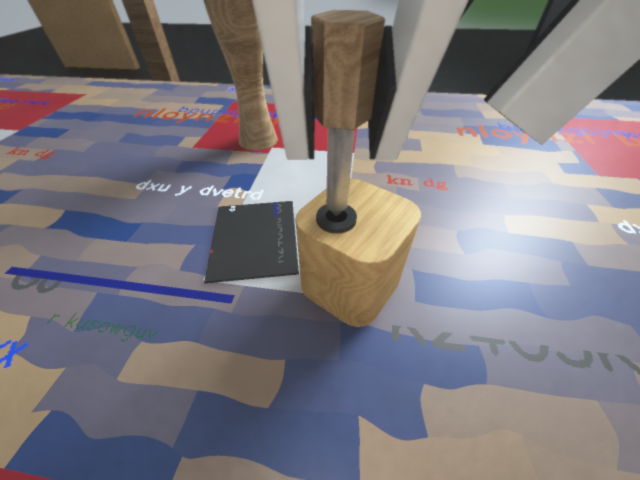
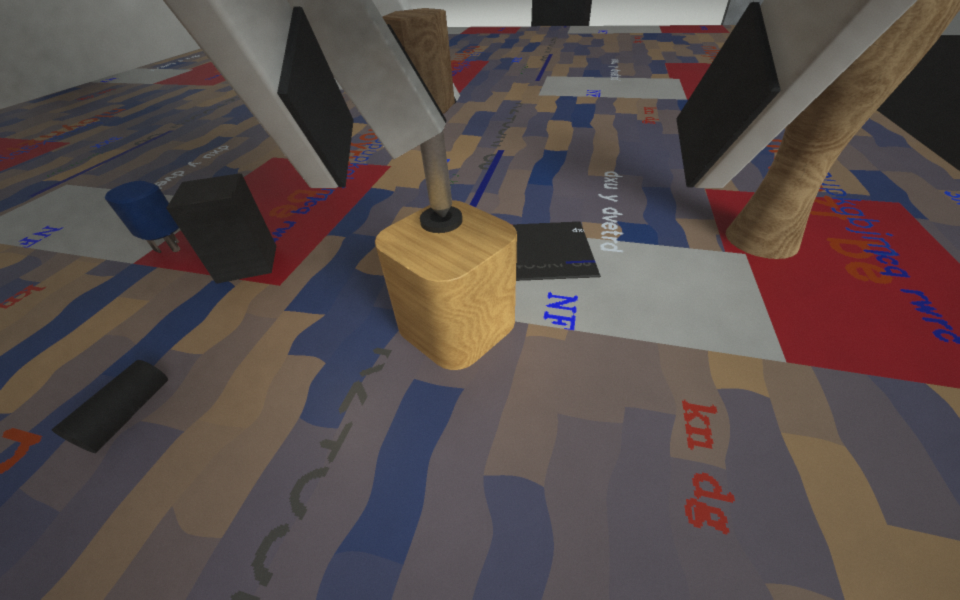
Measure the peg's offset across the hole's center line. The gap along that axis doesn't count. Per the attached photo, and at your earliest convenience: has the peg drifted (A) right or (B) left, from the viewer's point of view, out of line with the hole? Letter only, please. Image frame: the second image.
A
